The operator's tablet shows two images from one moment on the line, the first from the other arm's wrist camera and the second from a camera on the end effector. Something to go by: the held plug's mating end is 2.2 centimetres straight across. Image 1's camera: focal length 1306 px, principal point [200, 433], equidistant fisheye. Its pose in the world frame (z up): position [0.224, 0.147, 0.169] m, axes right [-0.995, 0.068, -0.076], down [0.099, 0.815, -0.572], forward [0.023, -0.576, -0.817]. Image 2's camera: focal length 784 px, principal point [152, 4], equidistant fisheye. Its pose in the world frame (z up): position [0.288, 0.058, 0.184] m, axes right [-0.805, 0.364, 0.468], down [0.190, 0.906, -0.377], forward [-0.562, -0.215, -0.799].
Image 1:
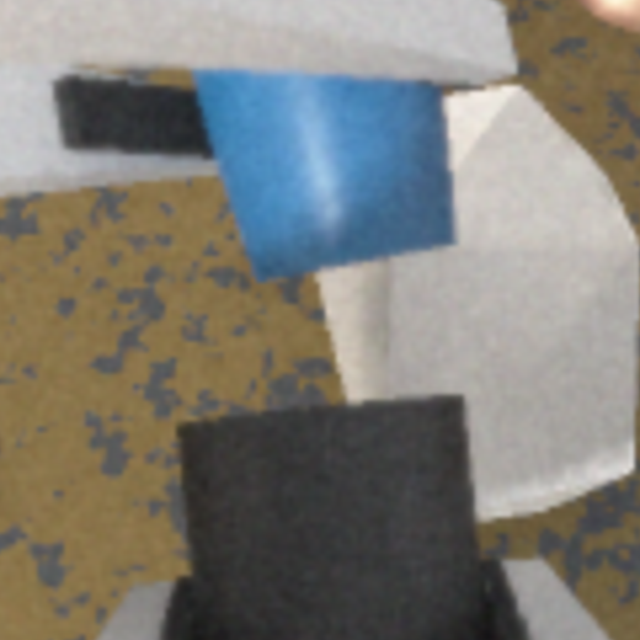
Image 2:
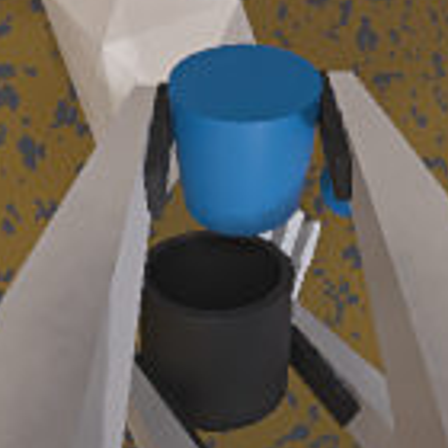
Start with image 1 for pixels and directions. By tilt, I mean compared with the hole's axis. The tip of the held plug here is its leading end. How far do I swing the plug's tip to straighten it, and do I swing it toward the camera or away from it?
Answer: 8°, toward the camera
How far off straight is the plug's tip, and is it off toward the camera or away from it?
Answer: 8°, away from the camera
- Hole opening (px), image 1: [320, 410]
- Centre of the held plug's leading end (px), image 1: [356, 263]
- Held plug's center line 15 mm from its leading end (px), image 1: [324, 107]
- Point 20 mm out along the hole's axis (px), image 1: [297, 200]
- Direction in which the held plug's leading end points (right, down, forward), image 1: [0.20, 0.97, 0.11]
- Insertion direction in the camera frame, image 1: [0.10, 0.99, -0.02]
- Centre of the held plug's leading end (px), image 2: [242, 197]
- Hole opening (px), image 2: [215, 270]
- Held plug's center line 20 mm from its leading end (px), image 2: [244, 95]
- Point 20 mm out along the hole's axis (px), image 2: [214, 168]
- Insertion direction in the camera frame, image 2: [0.04, 0.96, 0.27]
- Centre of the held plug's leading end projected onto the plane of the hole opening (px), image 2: [241, 263]
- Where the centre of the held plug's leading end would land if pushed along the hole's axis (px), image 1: [372, 405]
